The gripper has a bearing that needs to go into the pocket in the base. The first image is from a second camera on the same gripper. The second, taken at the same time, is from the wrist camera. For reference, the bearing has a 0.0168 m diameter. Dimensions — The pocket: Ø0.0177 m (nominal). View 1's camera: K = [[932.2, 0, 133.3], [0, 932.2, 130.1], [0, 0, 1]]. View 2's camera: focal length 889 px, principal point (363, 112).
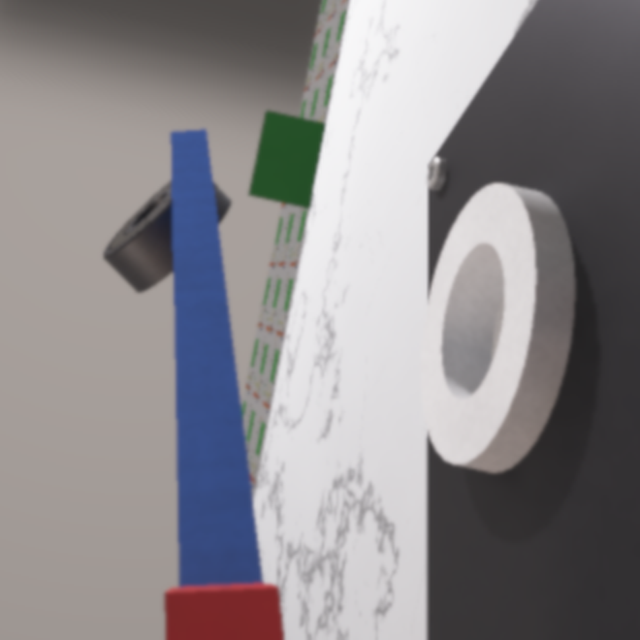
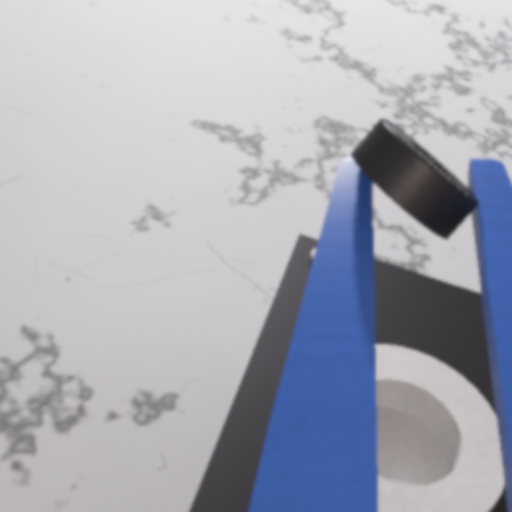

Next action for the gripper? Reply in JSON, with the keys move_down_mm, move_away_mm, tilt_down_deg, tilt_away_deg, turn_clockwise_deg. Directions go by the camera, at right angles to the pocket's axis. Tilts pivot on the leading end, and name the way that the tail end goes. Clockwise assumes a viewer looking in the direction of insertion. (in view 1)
{"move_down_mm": 1.1, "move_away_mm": -13.4, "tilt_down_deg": 33, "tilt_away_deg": 9, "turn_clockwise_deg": 0}

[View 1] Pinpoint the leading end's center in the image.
(183, 245)

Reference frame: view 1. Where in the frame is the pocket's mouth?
(470, 319)

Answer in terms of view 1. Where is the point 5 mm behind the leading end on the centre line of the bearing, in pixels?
(156, 217)

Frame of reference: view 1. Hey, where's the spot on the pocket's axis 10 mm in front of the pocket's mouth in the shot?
(383, 299)

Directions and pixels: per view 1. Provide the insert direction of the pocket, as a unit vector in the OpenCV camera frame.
[0.98, 0.22, -0.02]

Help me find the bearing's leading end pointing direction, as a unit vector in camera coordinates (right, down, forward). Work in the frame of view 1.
[0.69, 0.72, 0.06]

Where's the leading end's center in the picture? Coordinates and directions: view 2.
(399, 195)

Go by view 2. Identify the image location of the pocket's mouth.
(402, 429)

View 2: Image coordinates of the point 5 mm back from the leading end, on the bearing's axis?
(424, 166)

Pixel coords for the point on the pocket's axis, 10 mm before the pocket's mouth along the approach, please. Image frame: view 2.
(422, 381)

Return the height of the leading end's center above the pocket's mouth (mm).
33

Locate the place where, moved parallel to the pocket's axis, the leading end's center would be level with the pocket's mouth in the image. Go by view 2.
(338, 365)

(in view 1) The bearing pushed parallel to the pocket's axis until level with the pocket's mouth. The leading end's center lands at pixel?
(434, 301)
